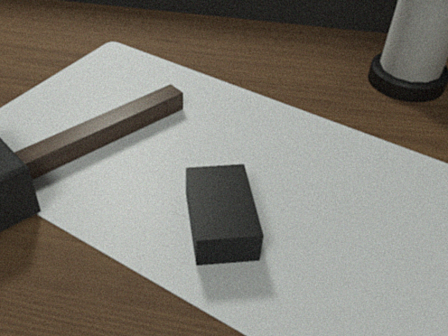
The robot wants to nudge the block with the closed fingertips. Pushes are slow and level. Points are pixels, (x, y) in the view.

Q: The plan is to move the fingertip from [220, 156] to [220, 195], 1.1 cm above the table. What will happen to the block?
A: It slides along with almost no turn.

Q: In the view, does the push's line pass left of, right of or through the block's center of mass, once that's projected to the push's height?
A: Through it

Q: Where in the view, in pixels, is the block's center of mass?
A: [221, 212]
